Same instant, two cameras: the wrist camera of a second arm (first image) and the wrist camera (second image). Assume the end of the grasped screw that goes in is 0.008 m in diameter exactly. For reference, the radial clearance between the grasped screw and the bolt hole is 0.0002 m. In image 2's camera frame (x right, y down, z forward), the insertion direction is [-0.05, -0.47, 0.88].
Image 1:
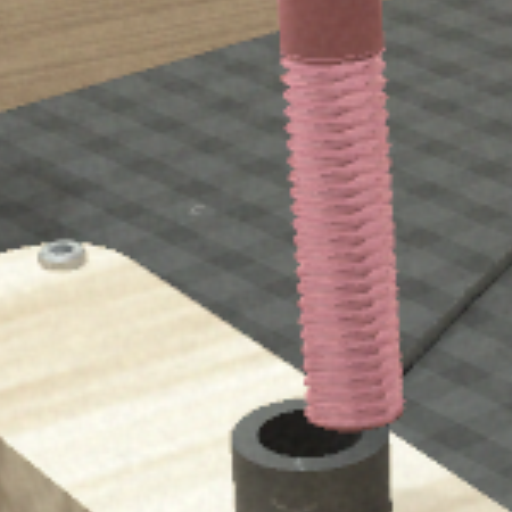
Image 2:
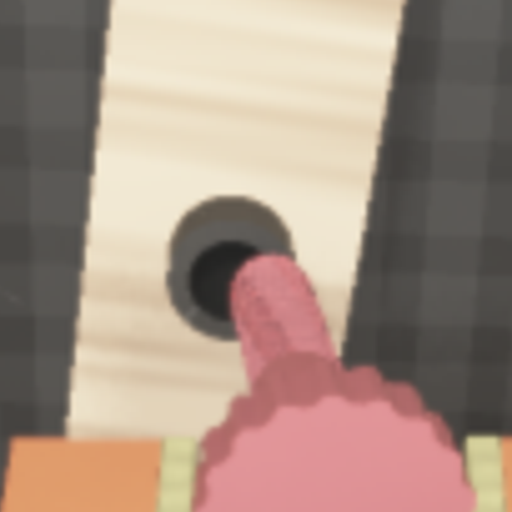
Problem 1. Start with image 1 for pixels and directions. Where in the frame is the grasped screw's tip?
[355, 414]

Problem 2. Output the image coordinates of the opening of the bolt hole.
[310, 432]

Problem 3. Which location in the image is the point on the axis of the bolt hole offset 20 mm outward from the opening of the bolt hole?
[299, 197]

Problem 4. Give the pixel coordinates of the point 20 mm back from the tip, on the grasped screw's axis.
[340, 170]

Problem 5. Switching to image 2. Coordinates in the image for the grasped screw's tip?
[272, 293]

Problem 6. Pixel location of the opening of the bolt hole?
[231, 281]

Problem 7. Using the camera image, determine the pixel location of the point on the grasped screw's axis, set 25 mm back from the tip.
[295, 378]

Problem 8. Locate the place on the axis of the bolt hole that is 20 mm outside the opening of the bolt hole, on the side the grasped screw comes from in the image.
[232, 368]

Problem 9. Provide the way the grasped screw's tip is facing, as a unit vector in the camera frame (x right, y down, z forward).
[-0.11, -0.38, 0.92]

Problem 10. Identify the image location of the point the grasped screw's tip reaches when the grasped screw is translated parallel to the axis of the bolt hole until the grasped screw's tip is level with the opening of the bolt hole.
[272, 291]

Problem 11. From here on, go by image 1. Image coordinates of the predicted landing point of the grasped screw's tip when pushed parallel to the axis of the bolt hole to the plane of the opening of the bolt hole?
[355, 421]

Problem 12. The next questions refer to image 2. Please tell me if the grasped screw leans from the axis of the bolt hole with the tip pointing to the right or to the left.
Left

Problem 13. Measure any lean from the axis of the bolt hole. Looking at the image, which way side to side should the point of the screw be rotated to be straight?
Right

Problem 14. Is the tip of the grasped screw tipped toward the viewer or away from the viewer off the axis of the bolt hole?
Away

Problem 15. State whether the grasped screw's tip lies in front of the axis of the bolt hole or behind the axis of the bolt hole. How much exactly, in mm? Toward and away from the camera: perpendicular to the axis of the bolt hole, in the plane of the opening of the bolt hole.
1 mm behind

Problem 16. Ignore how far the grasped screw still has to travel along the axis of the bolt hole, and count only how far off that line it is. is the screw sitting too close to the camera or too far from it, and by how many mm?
too far from the camera, 1 mm

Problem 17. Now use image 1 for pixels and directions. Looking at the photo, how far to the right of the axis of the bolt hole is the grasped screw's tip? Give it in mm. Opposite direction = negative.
4

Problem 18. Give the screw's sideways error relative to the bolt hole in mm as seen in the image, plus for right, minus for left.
+4 mm
